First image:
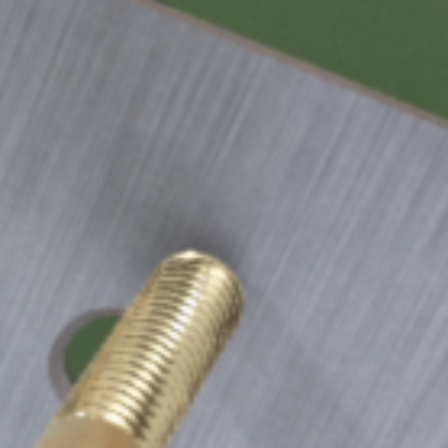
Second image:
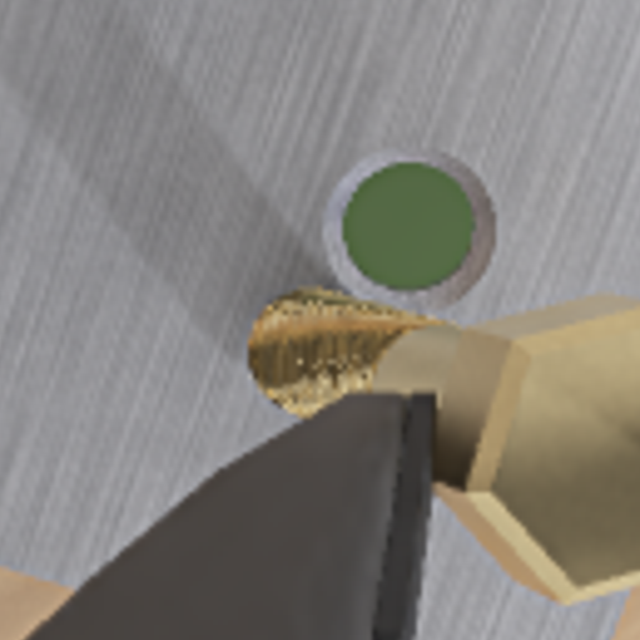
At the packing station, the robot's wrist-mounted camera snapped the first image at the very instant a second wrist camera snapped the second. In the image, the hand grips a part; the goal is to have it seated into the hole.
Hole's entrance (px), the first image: (113, 368)
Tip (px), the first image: (198, 295)
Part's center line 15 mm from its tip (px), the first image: (151, 368)
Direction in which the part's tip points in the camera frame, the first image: [0.37, -0.53, 0.76]
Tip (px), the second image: (306, 350)
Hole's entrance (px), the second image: (410, 231)
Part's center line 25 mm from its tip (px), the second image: (407, 384)
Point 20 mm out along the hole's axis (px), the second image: (431, 279)
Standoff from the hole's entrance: 1 mm
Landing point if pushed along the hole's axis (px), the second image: (306, 347)
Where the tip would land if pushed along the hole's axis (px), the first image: (198, 290)
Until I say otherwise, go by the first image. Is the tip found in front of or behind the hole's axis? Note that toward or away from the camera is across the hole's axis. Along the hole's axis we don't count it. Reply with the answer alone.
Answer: In front
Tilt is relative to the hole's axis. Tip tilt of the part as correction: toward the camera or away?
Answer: As correction, the tip should be tilted 8° away from the camera.
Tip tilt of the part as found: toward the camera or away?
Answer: As found, the tip is tilted 8° toward the camera.
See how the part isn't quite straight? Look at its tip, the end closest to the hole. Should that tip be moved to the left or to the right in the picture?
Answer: Left
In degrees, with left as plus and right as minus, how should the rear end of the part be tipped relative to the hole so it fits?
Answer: -13°
